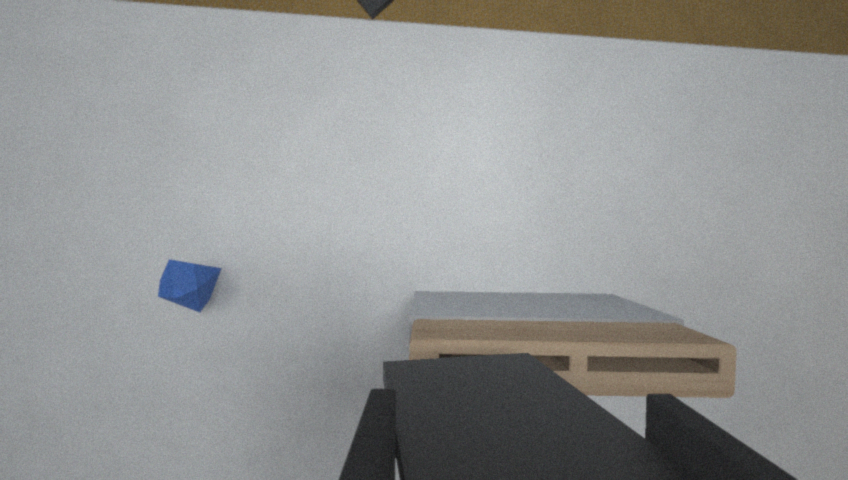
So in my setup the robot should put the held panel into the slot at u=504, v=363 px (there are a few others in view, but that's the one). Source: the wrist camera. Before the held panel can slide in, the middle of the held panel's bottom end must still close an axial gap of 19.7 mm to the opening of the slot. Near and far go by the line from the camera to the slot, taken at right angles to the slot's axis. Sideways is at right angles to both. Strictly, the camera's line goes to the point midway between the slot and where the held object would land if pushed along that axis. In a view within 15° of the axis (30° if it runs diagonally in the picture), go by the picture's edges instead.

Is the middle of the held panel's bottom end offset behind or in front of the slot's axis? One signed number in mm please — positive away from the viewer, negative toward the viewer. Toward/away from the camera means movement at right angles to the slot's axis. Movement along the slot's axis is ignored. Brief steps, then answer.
Leading end at (458, 364), slot at (504, 363)
Gap along the axis ≈ 19.7 mm
Pushed straight in, it lands at (454, 346)
Its miss has a component of 34.2 px toward the viewer
Scale that way ≈ 2.36 px/mm
Offset = 34.2 / 2.36 = 14.5 mm
Answer: -14.5

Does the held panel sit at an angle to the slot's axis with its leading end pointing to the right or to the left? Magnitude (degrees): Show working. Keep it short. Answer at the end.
Leading end at (458, 364)
50 mm back along its center line: (523, 454)
If it were straight, that would be at (478, 457)
The difference has a component of 43.1 px to the right
At about 4.61 px/mm, that's 43.1 / 4.61 = 9.3 mm
Its rear end leans asin(9.3 / 50) = 11° that way, so its leading end points to the left
Answer: left, 11°

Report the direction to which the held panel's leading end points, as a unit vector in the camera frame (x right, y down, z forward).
[-0.19, -0.03, 0.98]

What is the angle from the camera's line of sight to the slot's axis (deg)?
25°

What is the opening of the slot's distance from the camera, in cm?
15.6 cm

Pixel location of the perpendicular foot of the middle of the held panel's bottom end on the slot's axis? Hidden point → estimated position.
(516, 384)

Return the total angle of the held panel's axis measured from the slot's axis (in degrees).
12°
